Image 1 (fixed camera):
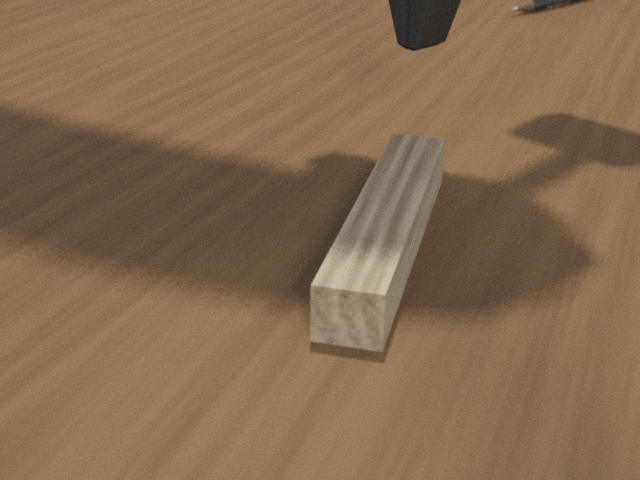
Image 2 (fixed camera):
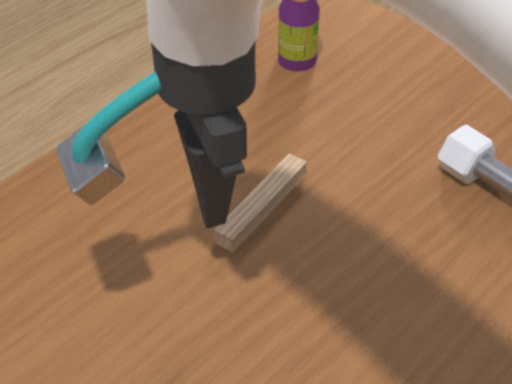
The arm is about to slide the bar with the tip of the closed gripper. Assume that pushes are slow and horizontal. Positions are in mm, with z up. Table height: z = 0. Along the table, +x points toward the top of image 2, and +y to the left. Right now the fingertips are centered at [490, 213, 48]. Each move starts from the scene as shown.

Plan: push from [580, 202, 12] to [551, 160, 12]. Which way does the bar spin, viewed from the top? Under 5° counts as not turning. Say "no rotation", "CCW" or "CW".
CW

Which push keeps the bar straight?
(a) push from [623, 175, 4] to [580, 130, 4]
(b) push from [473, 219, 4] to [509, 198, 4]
(b)
